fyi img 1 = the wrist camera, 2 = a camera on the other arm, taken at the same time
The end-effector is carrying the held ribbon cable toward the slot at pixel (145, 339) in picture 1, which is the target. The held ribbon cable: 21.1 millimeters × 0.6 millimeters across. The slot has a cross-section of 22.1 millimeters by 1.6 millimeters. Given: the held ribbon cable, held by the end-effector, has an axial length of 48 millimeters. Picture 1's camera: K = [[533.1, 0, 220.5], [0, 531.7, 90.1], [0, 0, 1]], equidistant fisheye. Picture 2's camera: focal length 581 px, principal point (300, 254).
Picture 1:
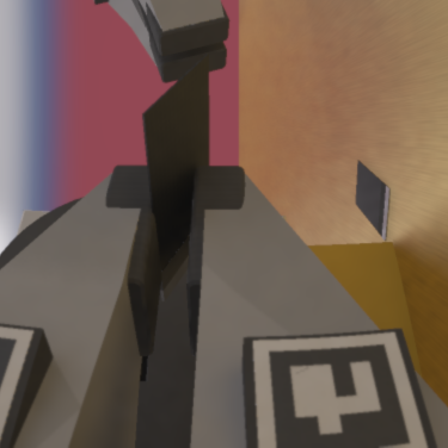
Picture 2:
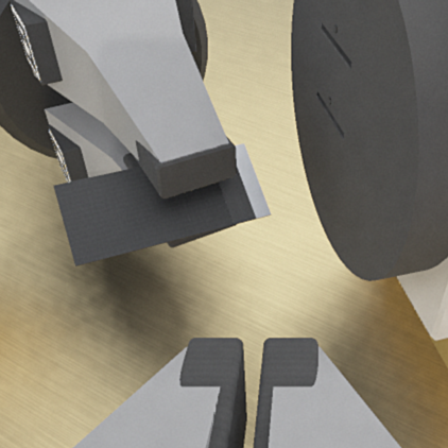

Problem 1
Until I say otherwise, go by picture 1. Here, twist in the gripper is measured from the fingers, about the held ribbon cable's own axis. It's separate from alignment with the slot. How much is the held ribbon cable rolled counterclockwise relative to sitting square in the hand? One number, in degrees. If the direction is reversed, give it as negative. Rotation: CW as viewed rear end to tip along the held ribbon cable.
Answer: -26

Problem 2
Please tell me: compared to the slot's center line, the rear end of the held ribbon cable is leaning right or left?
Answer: Right

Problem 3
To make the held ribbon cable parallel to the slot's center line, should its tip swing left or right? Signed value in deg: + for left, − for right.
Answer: -2

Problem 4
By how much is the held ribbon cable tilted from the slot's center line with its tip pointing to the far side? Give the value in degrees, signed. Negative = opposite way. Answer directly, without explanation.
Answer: -7

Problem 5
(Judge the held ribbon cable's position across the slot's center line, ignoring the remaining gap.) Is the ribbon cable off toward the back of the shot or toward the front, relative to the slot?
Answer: Toward the back

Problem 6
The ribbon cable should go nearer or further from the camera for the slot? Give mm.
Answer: Nearer, 6.2 mm.

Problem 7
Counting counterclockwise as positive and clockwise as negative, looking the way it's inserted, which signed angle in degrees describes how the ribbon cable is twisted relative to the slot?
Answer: -26°
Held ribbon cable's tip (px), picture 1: (187, 267)
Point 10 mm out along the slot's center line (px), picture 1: (141, 323)
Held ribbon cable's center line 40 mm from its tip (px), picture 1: (180, 120)
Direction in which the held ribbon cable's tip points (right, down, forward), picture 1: [-0.01, 0.84, 0.54]
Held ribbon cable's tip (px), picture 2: (257, 178)
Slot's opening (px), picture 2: (329, 113)
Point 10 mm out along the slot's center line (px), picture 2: (292, 118)
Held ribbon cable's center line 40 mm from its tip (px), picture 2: (98, 216)
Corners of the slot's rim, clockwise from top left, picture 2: (316, 90), (343, 133), (343, 139), (315, 95)
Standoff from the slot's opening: 21.7 mm
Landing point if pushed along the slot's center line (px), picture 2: (336, 166)
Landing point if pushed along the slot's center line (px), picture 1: (191, 310)

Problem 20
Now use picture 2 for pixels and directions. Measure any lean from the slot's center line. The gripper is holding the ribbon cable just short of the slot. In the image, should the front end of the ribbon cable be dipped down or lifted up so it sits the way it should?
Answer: down

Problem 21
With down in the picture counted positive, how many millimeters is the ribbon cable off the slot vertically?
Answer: 13.9 mm

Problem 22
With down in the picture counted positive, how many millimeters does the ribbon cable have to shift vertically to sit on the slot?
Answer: -13.9 mm
